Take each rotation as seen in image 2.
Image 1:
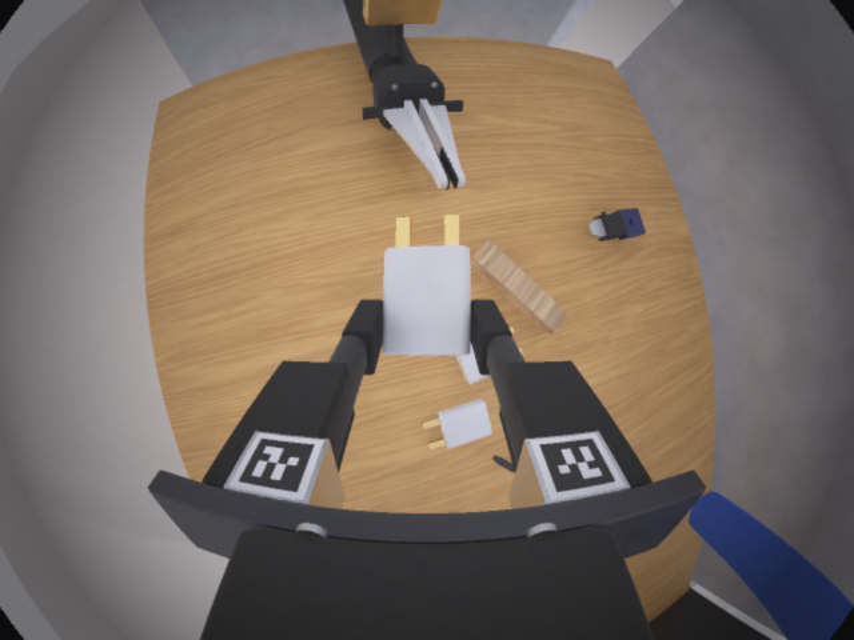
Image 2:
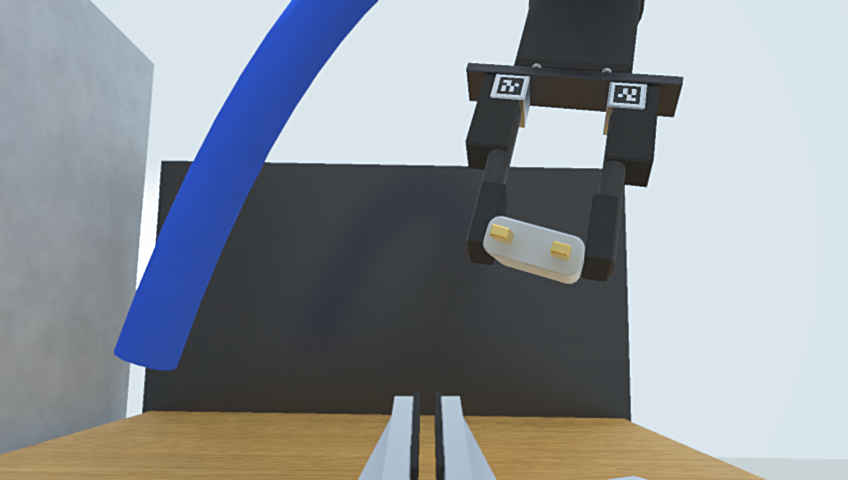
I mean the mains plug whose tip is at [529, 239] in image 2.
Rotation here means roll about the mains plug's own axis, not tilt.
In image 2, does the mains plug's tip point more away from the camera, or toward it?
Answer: toward
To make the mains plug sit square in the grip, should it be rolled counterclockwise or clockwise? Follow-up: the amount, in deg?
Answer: counterclockwise, 8 degrees
